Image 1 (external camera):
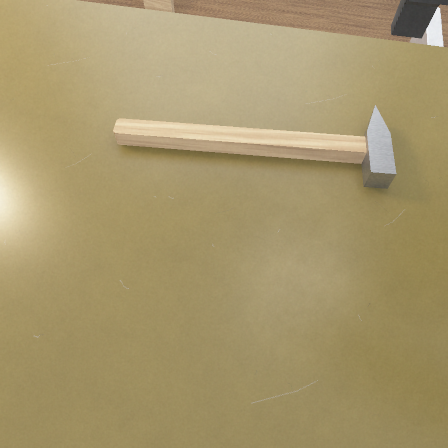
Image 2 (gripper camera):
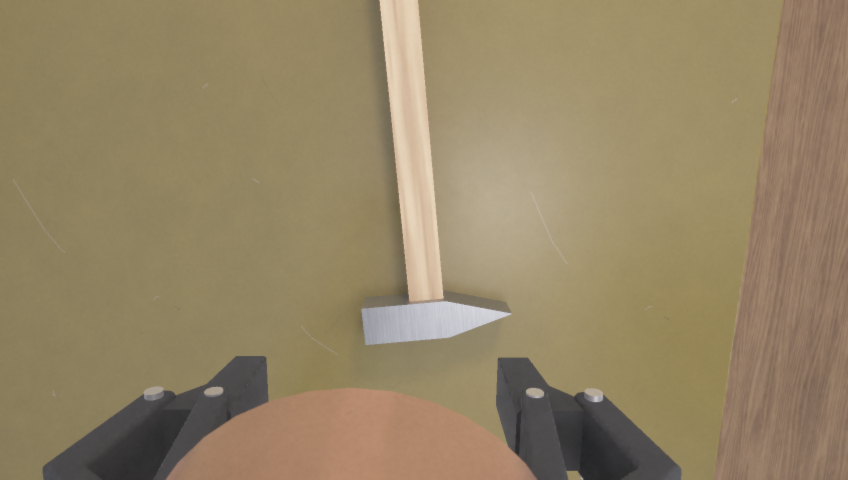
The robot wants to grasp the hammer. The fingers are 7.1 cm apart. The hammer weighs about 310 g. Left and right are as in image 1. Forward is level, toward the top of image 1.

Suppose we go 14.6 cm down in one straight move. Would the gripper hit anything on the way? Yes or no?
No
